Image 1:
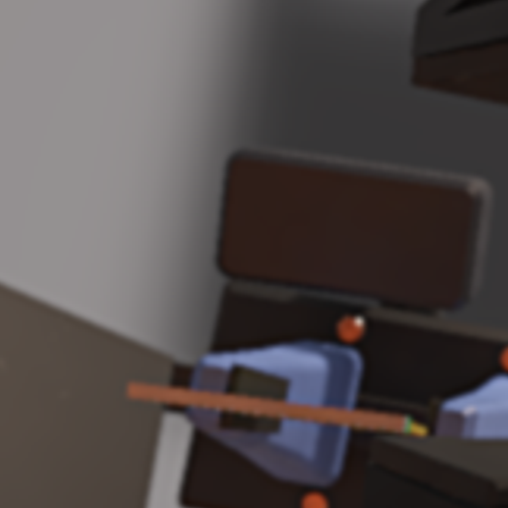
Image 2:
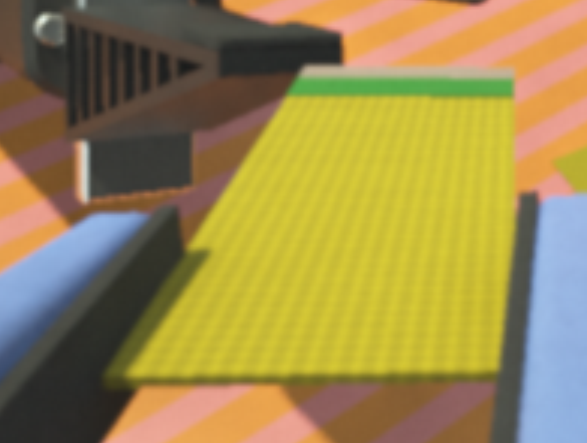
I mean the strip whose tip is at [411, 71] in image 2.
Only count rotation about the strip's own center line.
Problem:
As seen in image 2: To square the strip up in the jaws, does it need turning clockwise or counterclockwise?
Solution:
counterclockwise
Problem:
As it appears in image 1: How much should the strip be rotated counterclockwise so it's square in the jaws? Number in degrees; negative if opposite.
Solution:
-3
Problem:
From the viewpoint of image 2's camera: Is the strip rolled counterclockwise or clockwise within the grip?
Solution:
clockwise
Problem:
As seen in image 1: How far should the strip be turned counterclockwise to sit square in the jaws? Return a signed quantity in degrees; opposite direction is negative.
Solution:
-3
